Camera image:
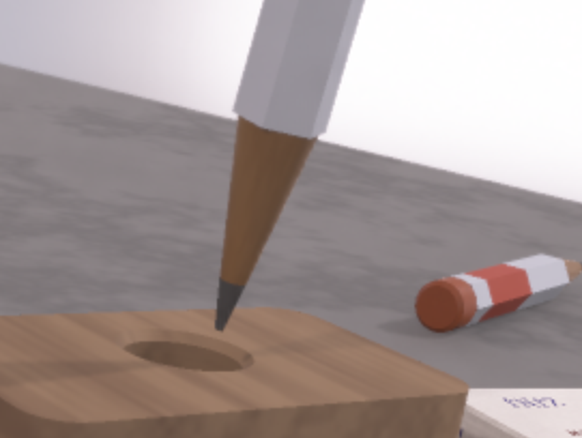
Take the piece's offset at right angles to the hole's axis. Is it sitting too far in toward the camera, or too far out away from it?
Too far in toward the camera
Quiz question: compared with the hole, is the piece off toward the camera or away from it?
Toward it
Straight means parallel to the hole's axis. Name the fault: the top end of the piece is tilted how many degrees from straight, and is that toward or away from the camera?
5 degrees toward the camera
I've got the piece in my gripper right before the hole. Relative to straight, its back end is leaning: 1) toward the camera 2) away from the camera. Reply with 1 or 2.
1
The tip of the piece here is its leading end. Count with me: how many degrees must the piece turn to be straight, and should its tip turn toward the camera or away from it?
5 degrees, toward the camera.
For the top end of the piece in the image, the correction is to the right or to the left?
left
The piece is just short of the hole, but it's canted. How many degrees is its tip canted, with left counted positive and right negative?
+6°
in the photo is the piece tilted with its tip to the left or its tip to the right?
left
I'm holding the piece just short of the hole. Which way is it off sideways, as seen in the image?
Right.
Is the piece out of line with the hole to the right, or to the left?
right
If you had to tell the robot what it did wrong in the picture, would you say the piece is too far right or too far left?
I'd say it's too far right.
